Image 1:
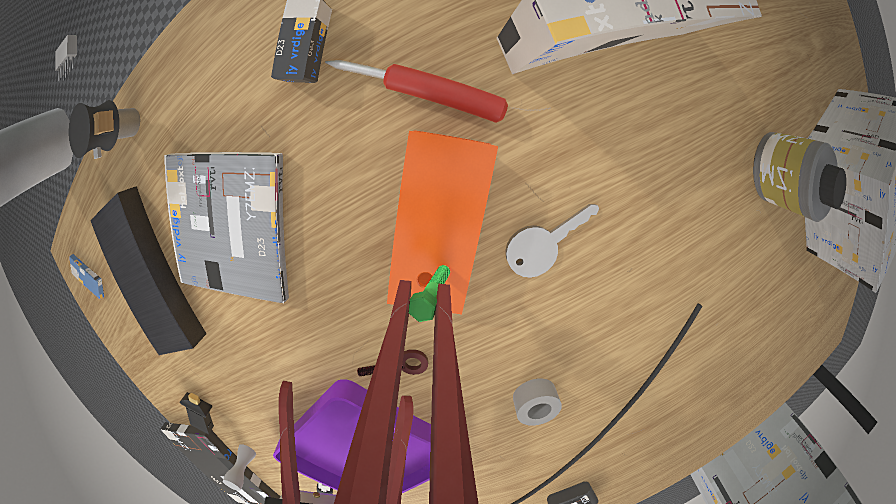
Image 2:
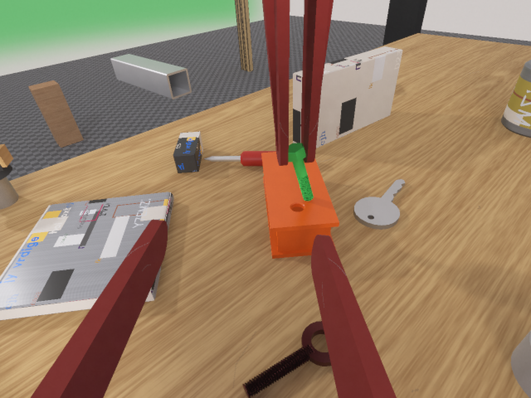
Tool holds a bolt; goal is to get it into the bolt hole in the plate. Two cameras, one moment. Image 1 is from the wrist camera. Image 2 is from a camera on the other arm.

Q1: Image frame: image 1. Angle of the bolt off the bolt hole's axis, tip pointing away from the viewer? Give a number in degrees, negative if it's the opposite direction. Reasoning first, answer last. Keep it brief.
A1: Tip at (443, 271)
30 mm back along its center line: (424, 304)
If it were straight, that would be at (444, 306)
The difference has a component of 0.4 px toward the viewer
At about 2.38 px/mm, that's 0.4 / 2.38 = 0.2 mm
Its rear end leans asin(0.2 / 30) = 0° that way
=> 0
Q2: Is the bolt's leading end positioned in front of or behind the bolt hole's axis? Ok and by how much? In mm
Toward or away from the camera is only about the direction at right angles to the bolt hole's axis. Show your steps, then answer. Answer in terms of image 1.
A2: Image 1: tip at (443, 271), bolt hole at (425, 280)
Image 2: tip at (308, 197), bolt hole at (297, 206)
Let g be the gap along the axis, d the offset away from image 1's camera, and s the offset to the right in image 1
s ≈ 7.9 mm
In image 1 it looks -4.8 mm out along the axis: 0.45 g + 0.89 d - 0.05 s = -4.8
In image 2 it looks 5.3 mm out along the axis: 0.77 g - 0.61 d + 0.17 s = 5.3
Solving: g = 0.9 mm, d = -5.4 mm
=> In front, 5.4 mm
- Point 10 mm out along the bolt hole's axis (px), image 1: (424, 291)
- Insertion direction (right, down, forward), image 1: [-0.02, -0.37, 0.93]
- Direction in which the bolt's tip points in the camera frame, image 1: [0.22, -0.35, 0.91]
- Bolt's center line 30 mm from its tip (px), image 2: (296, 154)
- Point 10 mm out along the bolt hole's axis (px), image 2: (297, 192)
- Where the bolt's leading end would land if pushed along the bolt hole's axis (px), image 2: (308, 198)
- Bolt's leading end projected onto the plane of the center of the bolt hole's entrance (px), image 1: (443, 270)
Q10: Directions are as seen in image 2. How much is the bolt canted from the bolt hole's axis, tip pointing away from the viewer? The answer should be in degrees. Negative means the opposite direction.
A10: 4
